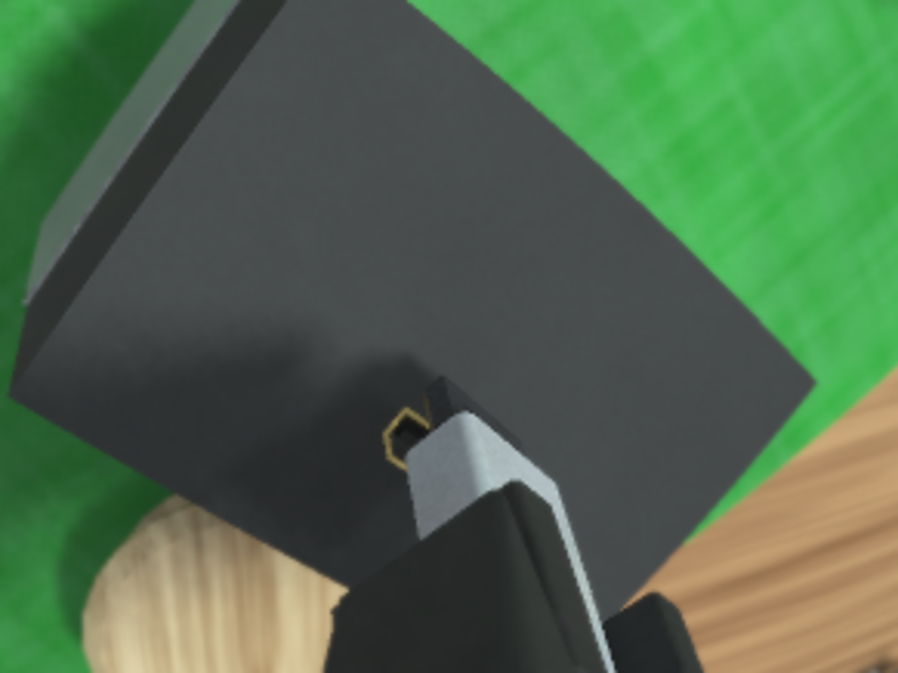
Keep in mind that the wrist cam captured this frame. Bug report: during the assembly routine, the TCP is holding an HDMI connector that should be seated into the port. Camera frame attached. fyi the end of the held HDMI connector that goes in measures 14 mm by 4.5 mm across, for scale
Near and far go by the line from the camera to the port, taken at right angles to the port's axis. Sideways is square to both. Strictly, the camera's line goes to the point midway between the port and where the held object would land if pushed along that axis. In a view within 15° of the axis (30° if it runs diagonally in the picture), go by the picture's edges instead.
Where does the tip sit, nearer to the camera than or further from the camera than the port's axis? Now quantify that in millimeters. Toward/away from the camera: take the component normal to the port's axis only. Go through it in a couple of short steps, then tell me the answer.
Tip at (467, 418), port at (435, 458)
Gap along the axis ≈ 6.2 mm
Pushed straight in, it lands at (450, 394)
Its miss has a component of 45.7 px nearer to the camera
Scale that way ≈ 6.95 px/mm
Offset = 45.7 / 6.95 = 6.6 mm
So: 6.6 mm nearer
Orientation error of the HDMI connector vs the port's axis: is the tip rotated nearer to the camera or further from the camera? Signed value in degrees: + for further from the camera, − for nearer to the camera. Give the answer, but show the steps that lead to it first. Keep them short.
Tip at (467, 418)
10 mm back along its center line: (483, 477)
If it were straight, that would be at (497, 462)
The difference has a component of 6.8 px further from the camera
At about 7.6 px/mm, that's 6.8 / 7.6 = 0.9 mm
Its rear end leans asin(0.9 / 10) = 5° that way, so its tip points nearer to the camera
So: -5
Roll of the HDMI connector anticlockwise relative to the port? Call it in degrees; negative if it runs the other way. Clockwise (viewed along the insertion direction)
-5
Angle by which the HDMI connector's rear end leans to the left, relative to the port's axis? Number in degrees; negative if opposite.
12
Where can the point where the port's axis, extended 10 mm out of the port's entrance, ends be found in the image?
(461, 502)
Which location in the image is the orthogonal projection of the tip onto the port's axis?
(451, 485)
